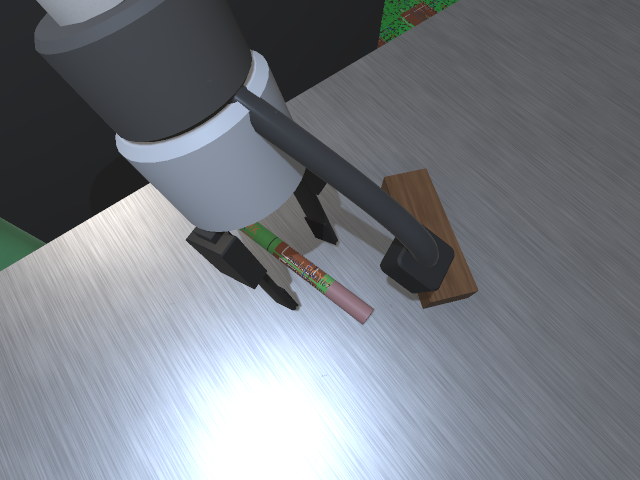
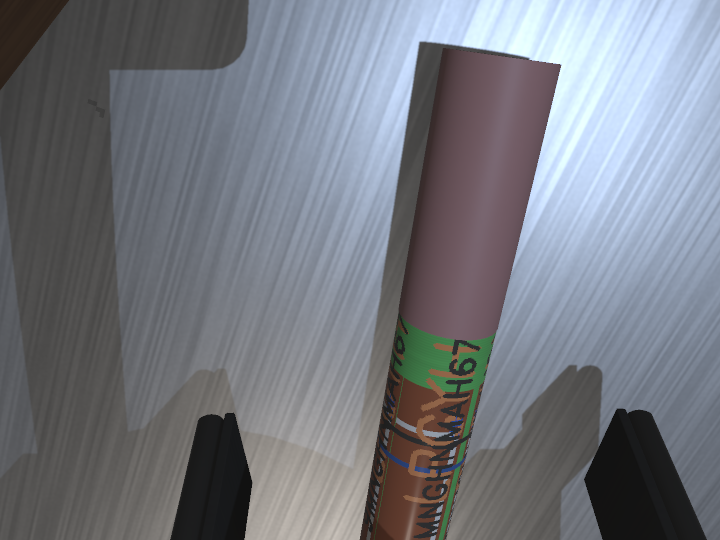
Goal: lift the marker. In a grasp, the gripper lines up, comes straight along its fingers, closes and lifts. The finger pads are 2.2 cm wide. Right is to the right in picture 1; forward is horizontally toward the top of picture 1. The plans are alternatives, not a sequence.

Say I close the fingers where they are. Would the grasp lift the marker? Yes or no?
Yes

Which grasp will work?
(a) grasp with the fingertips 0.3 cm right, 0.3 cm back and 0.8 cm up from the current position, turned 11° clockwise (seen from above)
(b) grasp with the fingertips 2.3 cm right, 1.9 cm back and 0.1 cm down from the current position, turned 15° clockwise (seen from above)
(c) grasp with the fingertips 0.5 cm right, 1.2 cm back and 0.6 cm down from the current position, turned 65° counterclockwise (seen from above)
(b)

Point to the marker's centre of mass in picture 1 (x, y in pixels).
[303, 267]

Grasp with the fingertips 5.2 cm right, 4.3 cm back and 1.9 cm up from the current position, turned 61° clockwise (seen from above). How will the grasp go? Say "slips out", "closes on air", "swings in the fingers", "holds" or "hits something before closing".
closes on air

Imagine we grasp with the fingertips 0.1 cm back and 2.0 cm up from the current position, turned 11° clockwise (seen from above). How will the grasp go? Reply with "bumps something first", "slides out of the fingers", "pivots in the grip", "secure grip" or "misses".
misses

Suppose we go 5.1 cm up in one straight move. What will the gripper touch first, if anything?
Nothing
